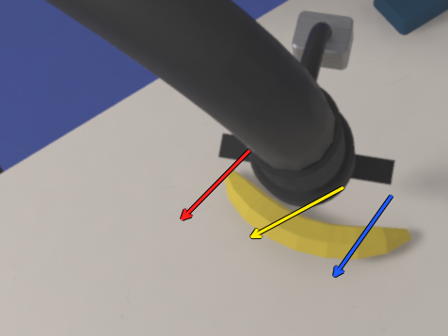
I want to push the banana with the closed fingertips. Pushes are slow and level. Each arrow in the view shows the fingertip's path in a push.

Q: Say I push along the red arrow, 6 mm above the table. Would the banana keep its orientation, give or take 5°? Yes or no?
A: No
